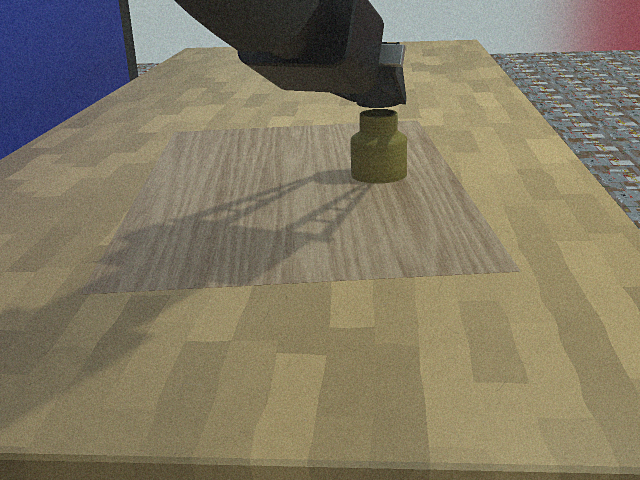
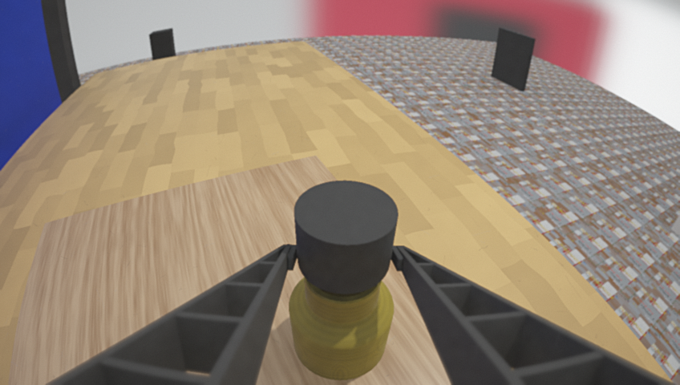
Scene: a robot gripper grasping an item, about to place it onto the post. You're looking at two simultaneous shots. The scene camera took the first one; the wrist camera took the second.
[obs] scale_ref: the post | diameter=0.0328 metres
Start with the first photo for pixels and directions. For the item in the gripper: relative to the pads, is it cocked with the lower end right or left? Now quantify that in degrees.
0°
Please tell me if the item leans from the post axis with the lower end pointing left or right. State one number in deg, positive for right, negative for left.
0
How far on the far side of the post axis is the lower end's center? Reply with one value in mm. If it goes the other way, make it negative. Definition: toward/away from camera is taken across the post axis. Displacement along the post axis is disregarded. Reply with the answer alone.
-0.3
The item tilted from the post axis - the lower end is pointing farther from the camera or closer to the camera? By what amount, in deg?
0°
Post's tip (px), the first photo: (378, 112)
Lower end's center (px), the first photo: (378, 103)
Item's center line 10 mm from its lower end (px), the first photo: (378, 91)
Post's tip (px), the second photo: (343, 271)
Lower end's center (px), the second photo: (343, 258)
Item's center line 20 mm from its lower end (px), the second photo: (345, 219)
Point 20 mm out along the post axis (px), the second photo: (344, 236)
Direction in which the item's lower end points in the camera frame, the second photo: [-0.03, 0.81, 0.59]
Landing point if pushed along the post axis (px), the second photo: (343, 272)
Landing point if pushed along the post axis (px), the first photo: (378, 113)
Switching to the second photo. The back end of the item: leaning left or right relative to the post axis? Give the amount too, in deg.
0°
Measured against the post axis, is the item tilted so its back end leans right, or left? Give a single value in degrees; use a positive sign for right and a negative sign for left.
0
